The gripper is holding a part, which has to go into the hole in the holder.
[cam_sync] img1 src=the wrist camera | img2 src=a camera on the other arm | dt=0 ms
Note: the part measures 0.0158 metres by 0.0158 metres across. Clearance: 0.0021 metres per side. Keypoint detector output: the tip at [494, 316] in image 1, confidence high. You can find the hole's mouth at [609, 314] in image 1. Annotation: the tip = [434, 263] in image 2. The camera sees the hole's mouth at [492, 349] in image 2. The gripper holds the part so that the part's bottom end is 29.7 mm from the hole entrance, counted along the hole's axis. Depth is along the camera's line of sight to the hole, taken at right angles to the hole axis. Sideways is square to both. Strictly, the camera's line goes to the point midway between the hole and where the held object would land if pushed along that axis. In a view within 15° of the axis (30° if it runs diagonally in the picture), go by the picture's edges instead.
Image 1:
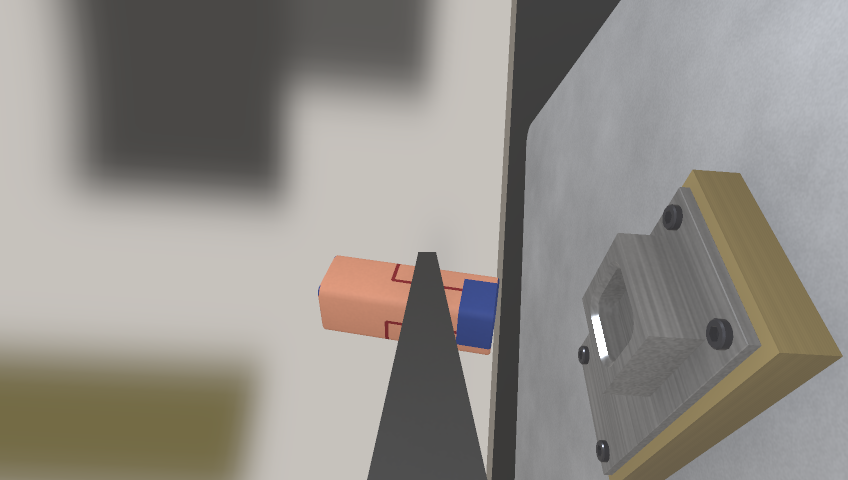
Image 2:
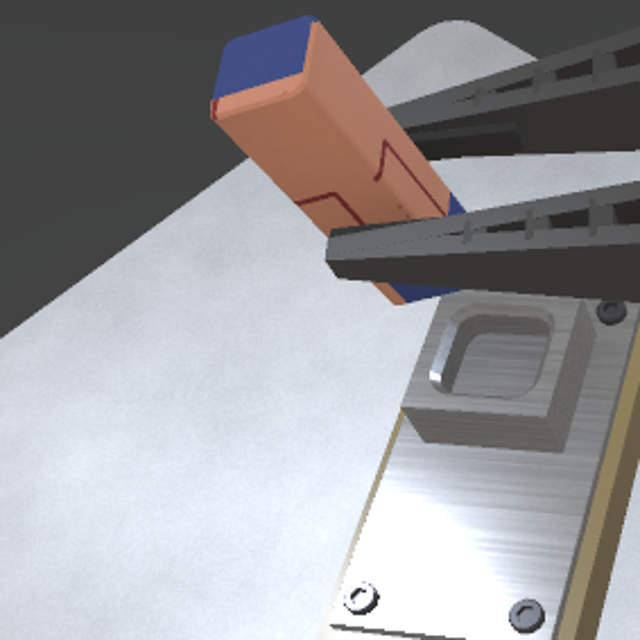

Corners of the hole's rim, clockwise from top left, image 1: [615, 260], [633, 327], [604, 367], [590, 303]
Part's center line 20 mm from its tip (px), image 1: [420, 305]
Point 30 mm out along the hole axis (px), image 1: [496, 307]
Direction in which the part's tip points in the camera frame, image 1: [0.98, 0.13, -0.13]
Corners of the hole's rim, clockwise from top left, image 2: [460, 308], [551, 313], [527, 393], [432, 386]
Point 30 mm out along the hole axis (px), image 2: [440, 244]
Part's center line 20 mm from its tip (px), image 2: [368, 187]
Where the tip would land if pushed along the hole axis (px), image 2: [487, 366]
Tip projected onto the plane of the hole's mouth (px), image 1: [604, 322]
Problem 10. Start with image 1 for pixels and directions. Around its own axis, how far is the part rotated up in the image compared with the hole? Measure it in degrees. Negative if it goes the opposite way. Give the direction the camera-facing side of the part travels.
+11
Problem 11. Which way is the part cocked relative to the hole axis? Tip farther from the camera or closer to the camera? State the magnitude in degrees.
10 degrees closer
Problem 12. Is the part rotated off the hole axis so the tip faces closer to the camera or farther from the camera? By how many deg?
10 degrees closer
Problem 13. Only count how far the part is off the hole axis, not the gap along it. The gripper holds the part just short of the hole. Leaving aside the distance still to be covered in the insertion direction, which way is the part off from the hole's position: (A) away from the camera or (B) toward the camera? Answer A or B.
A
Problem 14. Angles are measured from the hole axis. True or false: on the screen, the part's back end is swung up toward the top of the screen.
True
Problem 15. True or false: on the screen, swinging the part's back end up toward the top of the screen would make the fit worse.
True
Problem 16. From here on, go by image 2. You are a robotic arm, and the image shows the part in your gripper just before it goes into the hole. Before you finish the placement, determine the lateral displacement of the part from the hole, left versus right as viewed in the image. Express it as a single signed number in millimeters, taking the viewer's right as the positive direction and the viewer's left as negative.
-2.4 mm
